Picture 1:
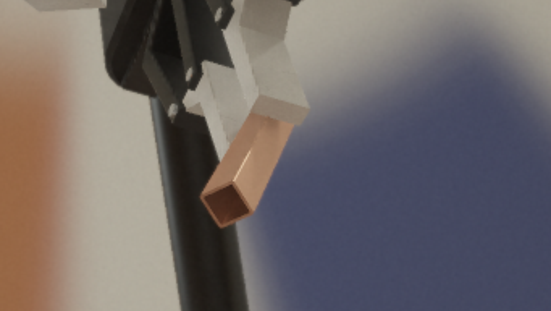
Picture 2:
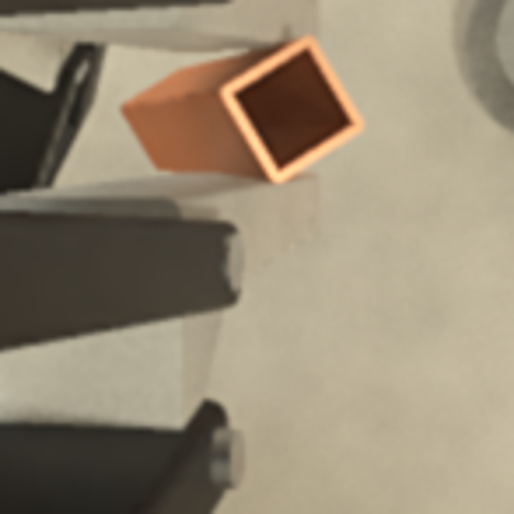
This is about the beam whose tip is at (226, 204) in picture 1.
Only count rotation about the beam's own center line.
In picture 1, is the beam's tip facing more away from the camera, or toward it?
Toward

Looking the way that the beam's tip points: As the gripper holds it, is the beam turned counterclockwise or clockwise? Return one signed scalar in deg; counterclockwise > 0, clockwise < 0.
+31.1
